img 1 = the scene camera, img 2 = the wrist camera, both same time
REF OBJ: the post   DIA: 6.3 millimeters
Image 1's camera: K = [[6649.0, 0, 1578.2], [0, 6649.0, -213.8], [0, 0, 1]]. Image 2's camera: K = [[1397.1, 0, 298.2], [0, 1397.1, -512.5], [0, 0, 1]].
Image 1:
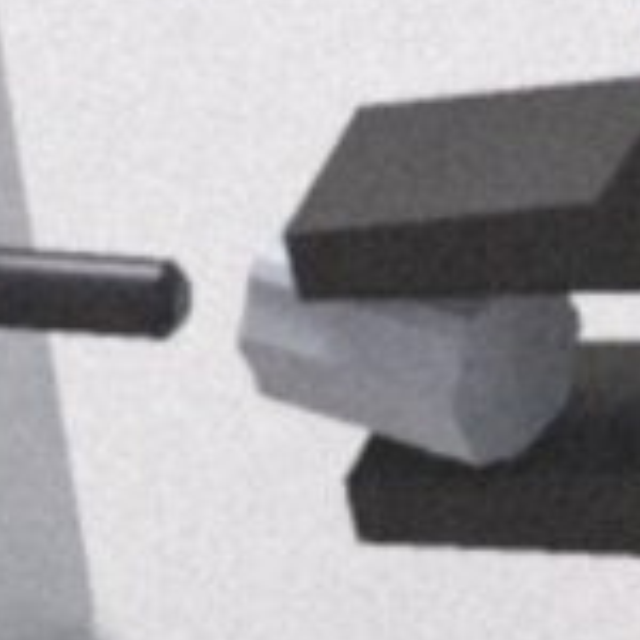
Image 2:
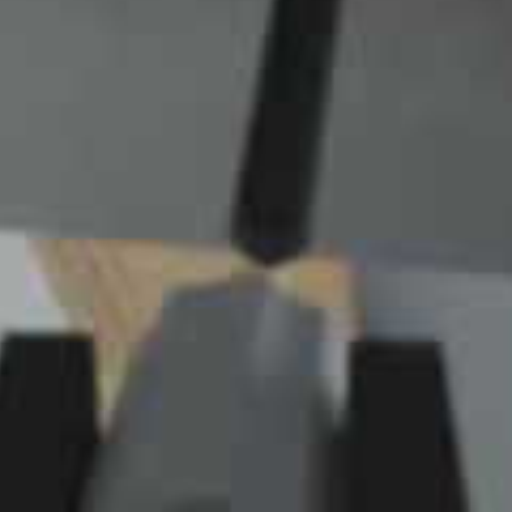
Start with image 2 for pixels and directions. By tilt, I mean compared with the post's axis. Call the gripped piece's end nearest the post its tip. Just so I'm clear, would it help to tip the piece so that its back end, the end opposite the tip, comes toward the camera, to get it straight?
No

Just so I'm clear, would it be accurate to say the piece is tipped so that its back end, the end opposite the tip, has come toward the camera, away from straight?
Yes

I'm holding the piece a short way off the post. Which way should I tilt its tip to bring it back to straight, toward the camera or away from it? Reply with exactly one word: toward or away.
toward

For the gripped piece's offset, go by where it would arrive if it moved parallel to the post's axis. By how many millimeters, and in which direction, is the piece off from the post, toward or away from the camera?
2.0 mm away from the camera

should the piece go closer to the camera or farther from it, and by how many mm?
closer to the camera, 2.0 mm

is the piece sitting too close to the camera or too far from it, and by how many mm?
too far from the camera, 2.0 mm
